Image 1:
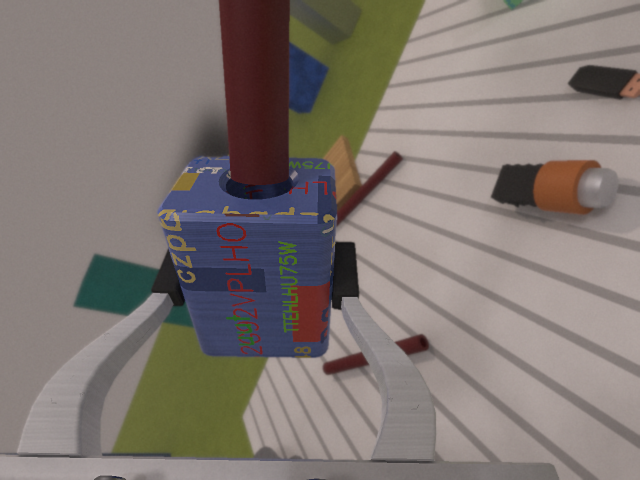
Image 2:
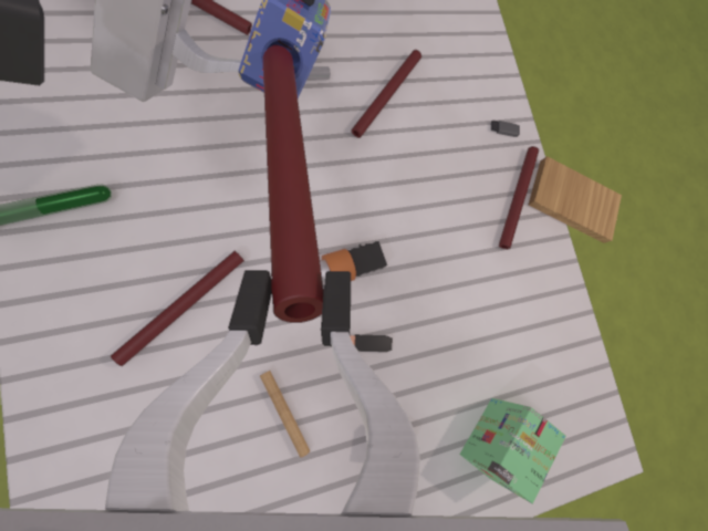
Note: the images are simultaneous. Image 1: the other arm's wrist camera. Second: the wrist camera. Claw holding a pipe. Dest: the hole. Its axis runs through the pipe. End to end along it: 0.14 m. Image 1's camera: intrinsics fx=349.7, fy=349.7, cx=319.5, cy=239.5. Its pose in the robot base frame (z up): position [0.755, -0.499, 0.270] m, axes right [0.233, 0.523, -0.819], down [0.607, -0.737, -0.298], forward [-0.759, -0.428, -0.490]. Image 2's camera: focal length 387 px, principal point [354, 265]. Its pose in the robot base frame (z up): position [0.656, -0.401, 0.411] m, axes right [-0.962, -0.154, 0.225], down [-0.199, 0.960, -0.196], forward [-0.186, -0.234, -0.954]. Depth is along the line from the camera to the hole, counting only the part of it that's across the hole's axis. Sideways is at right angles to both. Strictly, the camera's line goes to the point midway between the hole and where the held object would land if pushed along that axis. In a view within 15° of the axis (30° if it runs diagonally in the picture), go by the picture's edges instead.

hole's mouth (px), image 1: [259, 178]
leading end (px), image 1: [260, 176]
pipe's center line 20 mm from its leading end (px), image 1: [257, 89]
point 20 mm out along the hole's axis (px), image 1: [251, 97]
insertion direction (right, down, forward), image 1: [-0.02, 0.78, 0.62]
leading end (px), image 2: [277, 61]
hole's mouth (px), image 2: [282, 61]
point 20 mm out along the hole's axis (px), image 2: [276, 76]
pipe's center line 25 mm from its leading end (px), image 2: [280, 88]
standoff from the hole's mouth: 1.7 mm
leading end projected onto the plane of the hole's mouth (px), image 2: [278, 60]
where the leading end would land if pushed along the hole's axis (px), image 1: [260, 182]
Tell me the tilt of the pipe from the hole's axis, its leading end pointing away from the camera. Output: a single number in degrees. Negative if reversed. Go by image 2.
-1
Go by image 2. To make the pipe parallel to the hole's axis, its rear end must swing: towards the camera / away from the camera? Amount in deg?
1° towards
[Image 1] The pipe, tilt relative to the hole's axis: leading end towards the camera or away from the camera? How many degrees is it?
12° towards
